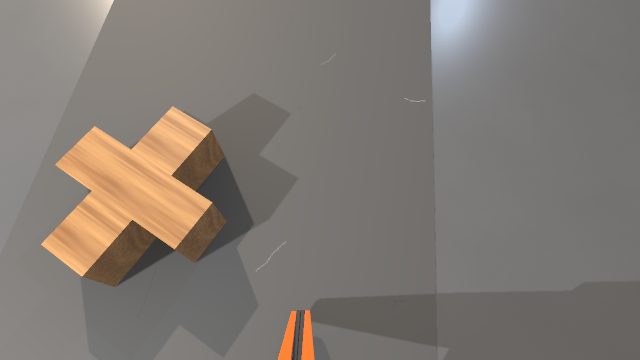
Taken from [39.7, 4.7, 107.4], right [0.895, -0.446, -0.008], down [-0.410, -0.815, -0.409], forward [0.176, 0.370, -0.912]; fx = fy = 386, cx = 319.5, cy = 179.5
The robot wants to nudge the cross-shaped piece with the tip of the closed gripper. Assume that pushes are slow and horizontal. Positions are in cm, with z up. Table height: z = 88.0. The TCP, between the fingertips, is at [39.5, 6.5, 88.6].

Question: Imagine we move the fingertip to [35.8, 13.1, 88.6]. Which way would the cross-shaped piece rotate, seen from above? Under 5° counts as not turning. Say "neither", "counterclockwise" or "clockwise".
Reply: neither

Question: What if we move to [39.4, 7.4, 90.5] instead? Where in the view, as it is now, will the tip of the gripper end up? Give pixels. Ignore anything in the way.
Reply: [286, 293]

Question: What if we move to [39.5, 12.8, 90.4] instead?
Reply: [243, 189]
